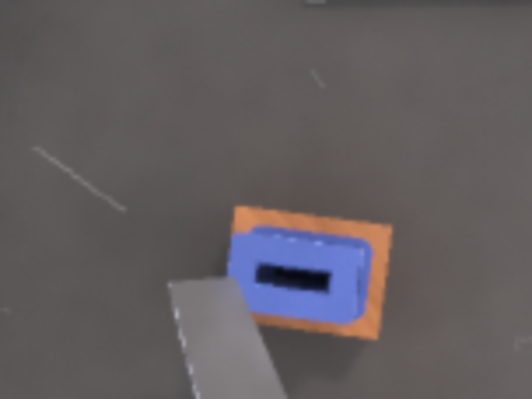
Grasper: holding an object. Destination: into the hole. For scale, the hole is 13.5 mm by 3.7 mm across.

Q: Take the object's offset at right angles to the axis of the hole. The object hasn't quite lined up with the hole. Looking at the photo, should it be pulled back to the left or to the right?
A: It should be pulled back to the right.

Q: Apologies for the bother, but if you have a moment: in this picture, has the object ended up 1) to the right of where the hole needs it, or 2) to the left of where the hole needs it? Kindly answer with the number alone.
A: 2

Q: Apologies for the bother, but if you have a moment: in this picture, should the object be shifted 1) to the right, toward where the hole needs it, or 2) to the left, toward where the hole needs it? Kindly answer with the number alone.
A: 1

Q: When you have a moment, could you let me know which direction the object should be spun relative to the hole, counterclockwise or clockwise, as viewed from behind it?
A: Clockwise

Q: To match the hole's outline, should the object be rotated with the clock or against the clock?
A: with

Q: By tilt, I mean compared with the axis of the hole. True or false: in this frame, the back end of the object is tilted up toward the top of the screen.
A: False

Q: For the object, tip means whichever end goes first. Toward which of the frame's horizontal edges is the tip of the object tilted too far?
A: Toward the top edge

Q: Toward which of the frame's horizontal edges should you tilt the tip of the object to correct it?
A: Toward the bottom edge

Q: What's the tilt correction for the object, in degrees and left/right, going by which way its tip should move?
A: 14° right
